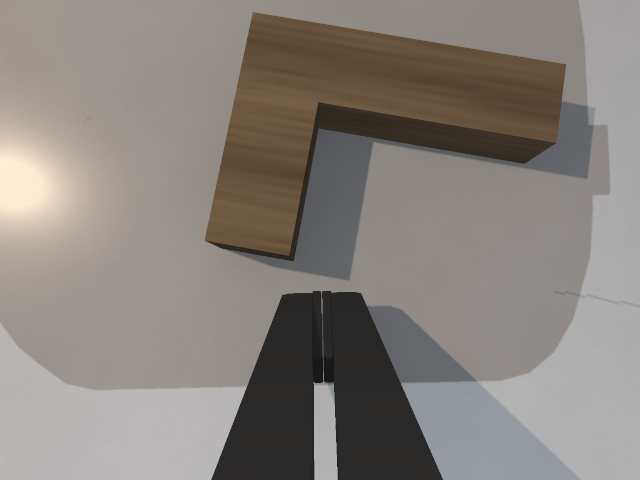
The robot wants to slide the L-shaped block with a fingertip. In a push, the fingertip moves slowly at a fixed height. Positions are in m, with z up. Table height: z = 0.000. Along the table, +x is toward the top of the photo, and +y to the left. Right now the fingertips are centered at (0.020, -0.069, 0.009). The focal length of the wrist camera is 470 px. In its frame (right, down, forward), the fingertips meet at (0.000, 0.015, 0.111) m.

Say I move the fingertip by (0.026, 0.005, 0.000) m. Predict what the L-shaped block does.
It slides, and turns clockwise by about 15° (seen from above).

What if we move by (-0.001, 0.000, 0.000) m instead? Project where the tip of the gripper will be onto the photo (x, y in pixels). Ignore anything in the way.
(323, 308)

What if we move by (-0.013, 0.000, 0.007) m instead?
(321, 365)

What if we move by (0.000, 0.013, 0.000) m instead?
(266, 304)

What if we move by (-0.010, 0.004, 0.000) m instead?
(305, 346)

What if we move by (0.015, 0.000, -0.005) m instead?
(321, 242)
